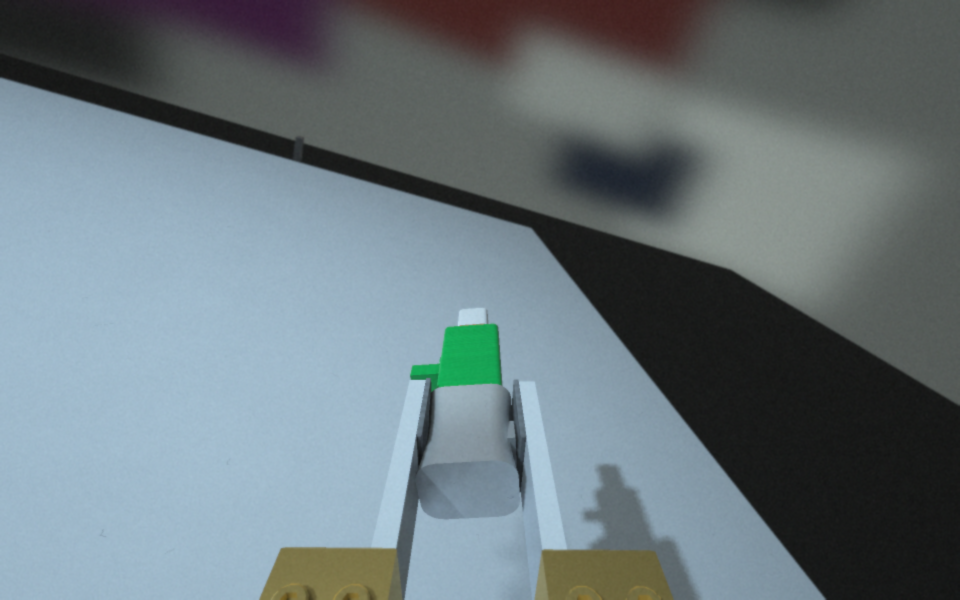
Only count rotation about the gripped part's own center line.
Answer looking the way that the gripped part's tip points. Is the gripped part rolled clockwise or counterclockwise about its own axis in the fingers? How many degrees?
6 degrees counterclockwise

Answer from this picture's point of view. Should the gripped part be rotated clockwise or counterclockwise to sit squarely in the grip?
Clockwise

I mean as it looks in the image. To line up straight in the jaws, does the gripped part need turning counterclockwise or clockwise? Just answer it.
Clockwise
